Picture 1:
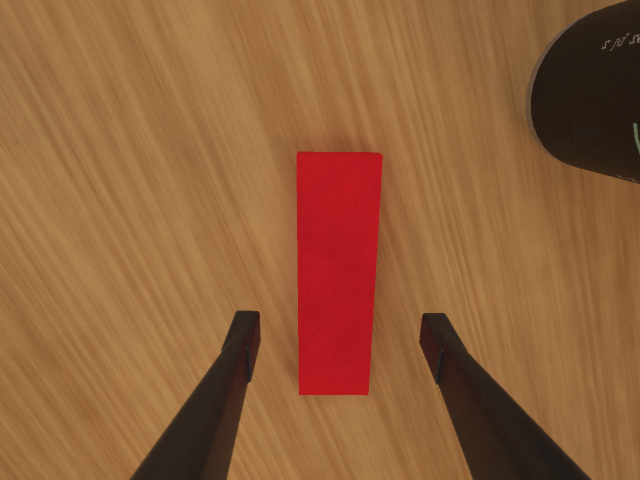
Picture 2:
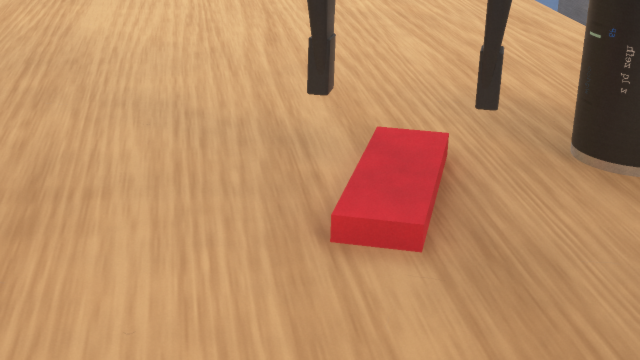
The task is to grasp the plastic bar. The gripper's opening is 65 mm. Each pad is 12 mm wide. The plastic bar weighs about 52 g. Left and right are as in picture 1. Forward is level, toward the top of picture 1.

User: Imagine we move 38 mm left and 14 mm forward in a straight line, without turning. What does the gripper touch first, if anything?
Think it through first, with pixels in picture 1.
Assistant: Path of the gripper's tip: (340, 327) to (244, 298)
Height above the table: 46 mm to 46 mm
Nothing is in the way.
Answer: Nothing
